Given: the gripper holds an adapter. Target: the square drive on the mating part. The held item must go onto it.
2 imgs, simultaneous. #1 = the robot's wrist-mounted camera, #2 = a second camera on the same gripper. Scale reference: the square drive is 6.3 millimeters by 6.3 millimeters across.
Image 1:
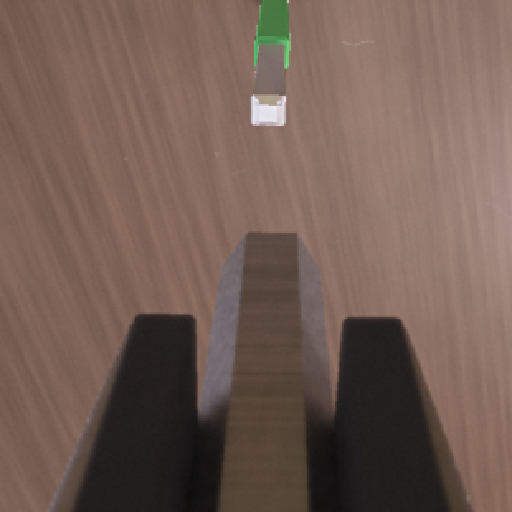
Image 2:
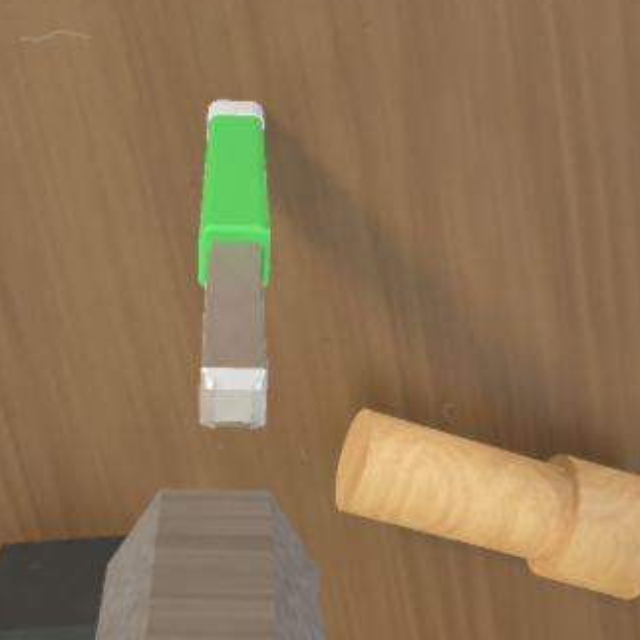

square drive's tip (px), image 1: (268, 113)
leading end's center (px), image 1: (271, 267)
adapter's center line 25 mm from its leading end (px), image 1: (265, 444)
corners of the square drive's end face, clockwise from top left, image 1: (254, 100), (282, 101), (281, 126), (254, 125)
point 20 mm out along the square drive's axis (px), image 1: (264, 168)
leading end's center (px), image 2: (213, 563)
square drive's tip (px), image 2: (233, 405)
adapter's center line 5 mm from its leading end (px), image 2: (211, 617)
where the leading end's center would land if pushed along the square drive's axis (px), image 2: (220, 331)
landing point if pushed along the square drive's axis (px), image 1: (274, 150)
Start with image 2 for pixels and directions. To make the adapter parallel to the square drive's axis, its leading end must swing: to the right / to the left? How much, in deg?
0.0°
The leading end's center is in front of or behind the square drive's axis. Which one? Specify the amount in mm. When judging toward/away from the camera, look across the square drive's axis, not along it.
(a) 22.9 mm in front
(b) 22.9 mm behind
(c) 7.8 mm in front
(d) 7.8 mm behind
c
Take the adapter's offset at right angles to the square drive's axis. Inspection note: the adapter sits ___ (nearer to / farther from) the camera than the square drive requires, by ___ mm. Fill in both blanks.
Nearer to, 7.8 mm
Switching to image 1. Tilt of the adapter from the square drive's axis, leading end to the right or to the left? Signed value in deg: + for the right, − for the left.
0.0
